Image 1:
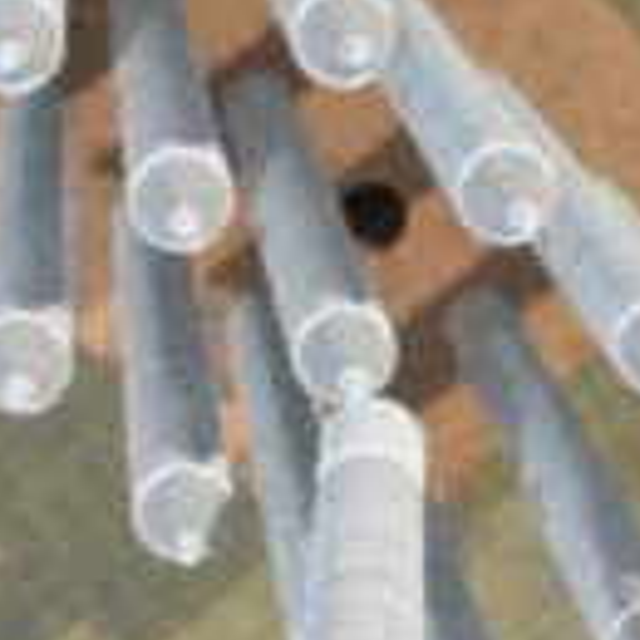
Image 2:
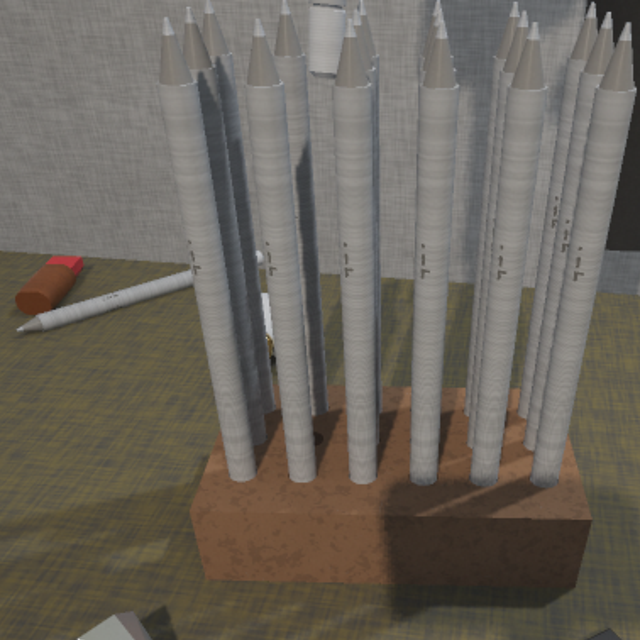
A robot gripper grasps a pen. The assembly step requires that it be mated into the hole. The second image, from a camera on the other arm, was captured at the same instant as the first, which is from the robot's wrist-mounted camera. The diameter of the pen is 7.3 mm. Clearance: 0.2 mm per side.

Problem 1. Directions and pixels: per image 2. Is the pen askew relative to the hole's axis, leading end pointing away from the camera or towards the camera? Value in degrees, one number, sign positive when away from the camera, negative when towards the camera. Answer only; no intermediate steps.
-6

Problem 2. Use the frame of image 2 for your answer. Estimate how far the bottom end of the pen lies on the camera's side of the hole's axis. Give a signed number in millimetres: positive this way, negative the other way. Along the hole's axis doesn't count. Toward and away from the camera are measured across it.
-2.3

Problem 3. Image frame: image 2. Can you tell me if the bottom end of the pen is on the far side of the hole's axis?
yes
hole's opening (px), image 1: (371, 218)
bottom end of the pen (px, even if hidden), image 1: (372, 442)
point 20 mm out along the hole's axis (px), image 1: (392, 265)
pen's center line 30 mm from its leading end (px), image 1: (363, 601)
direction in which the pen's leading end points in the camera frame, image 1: [0.04, -0.26, 0.96]
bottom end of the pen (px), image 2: (326, 77)
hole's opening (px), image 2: (310, 439)
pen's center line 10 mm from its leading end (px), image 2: (327, 18)
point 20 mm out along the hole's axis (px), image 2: (304, 377)
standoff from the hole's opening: 88.7 mm
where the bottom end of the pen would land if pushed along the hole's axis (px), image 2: (343, 432)
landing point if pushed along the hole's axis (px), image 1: (281, 181)
